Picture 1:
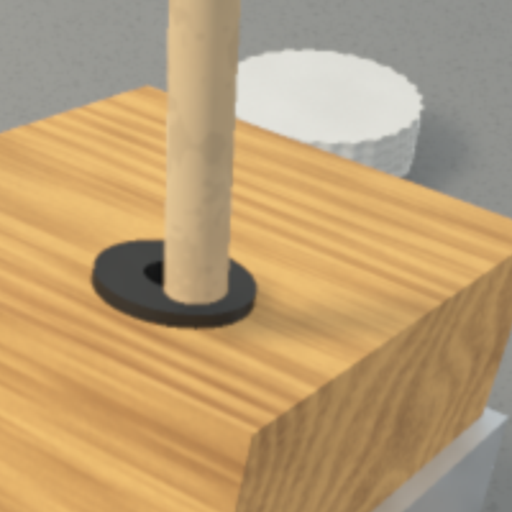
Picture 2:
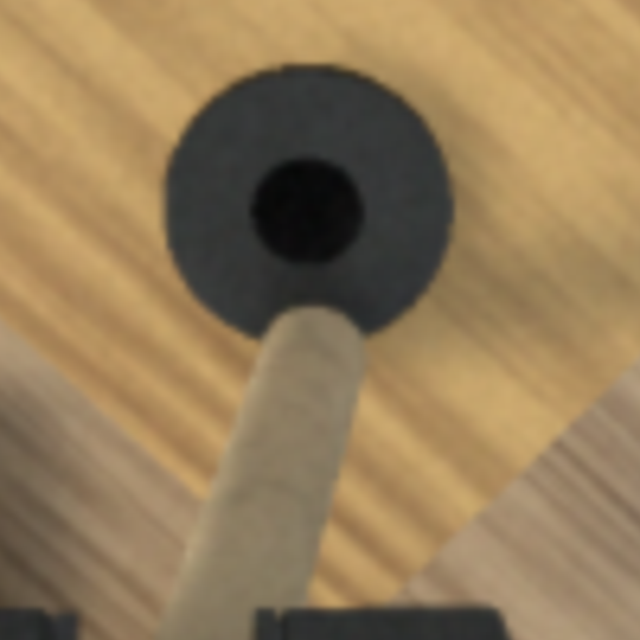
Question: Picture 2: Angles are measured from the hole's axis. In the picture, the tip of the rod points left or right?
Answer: right
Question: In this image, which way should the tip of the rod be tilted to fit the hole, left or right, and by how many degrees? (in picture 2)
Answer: Left, 8 degrees
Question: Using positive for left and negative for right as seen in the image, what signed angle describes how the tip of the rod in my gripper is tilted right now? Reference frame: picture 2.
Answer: -8°
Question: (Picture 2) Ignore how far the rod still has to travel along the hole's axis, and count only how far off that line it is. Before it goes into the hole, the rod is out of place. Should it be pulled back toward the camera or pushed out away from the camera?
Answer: Pulled back
